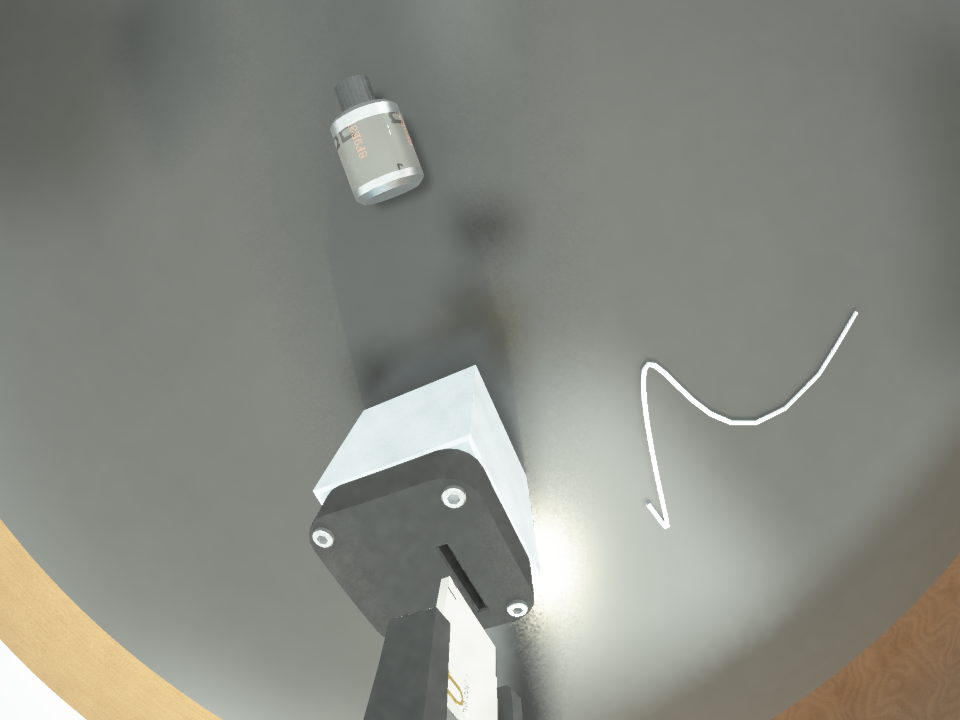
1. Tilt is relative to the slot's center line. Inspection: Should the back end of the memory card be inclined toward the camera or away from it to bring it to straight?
The back end should be inclined 11° away from the camera.

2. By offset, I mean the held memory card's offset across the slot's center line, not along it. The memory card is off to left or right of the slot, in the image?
Right

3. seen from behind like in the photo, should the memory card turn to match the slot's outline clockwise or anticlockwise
clockwise

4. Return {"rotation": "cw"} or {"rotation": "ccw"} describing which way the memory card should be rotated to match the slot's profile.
{"rotation": "cw"}

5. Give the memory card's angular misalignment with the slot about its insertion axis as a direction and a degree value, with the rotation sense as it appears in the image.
anticlockwise 3 deg
